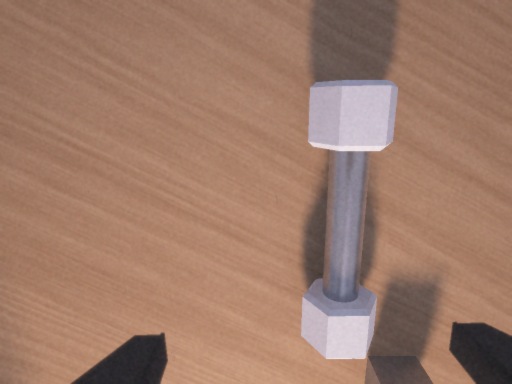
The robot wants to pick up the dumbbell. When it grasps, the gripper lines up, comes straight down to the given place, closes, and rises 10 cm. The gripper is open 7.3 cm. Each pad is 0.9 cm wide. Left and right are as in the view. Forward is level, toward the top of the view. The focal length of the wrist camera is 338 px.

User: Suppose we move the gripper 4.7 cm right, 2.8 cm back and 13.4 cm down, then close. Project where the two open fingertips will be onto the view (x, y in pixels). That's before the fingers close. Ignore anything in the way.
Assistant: (289, 240) and (398, 236)

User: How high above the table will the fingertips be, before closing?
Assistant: 1.9 cm

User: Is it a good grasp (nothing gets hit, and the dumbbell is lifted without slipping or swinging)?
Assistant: Yes

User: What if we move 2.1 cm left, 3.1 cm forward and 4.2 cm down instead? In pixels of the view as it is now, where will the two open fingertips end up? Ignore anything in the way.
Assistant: (129, 189) and (337, 182)

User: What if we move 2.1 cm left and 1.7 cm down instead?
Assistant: (111, 308) and (351, 299)
